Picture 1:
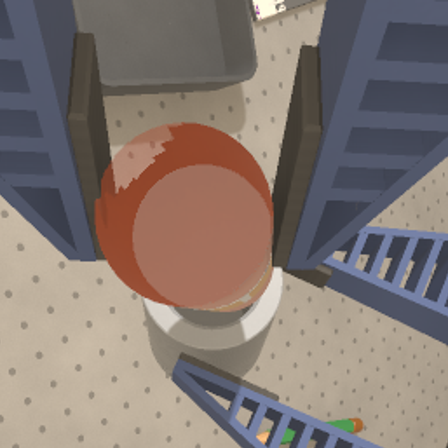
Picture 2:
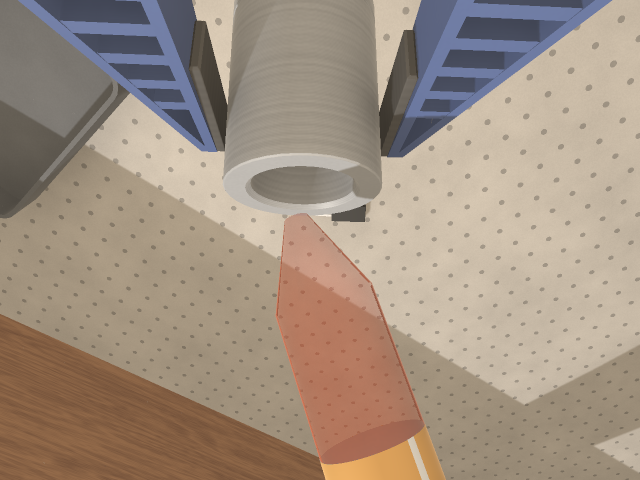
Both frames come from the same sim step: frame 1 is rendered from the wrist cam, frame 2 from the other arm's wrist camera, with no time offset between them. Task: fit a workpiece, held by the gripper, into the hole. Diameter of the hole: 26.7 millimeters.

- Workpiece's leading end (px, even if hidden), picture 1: (230, 269)
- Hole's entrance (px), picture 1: (212, 279)
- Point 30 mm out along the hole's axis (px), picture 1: (216, 235)
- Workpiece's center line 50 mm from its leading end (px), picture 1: (216, 252)
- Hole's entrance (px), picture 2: (302, 190)
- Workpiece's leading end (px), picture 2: (296, 218)
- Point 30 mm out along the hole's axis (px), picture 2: (301, 308)
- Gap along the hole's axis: 8.9 mm
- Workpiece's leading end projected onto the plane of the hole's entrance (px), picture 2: (296, 184)
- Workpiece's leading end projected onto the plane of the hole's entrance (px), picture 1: (228, 280)

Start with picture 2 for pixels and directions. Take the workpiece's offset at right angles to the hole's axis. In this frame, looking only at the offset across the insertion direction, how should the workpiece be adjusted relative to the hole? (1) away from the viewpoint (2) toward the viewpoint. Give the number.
1

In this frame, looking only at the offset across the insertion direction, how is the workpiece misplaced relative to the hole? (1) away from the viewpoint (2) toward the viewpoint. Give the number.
2

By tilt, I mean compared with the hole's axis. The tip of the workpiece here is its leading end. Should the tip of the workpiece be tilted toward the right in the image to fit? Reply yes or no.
yes

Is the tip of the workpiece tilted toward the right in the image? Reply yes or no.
no
